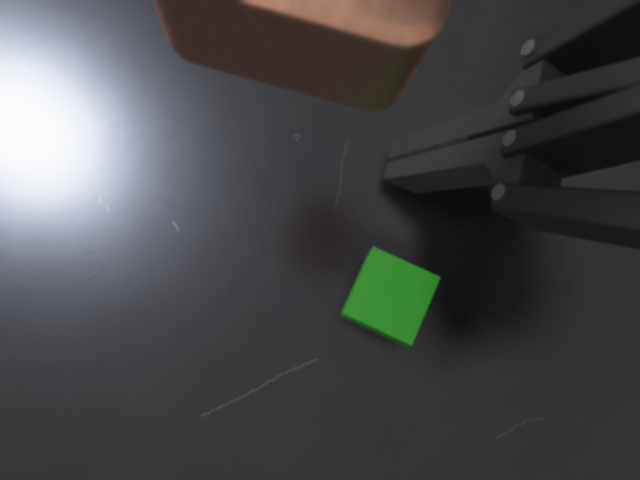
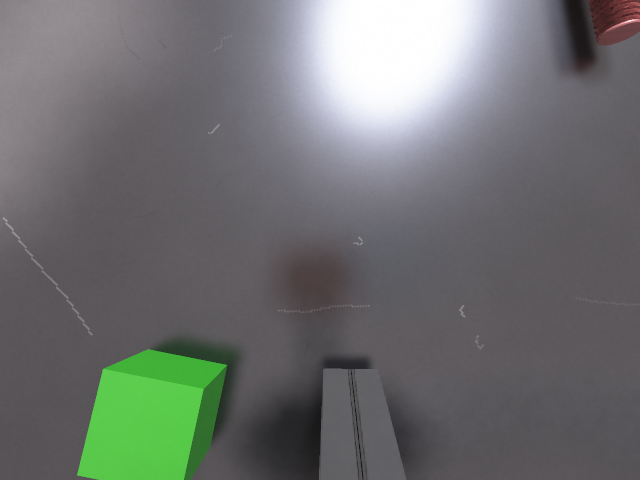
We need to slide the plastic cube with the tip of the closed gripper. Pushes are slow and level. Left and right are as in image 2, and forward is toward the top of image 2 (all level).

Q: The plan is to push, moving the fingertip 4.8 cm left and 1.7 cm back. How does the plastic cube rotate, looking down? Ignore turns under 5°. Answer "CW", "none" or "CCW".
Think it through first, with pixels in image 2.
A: The push goes from (349, 390) to (174, 453).
In image 2, it goes mostly left.
The center of mass is at (162, 412). Projected to the push's height, it's at (173, 403).
The push's line passes below the center of mass.
Pushing left, below the center of mass, turns it clockwise.
Answer: CW

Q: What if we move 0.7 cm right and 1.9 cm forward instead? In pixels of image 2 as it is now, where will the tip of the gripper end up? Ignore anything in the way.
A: (374, 322)
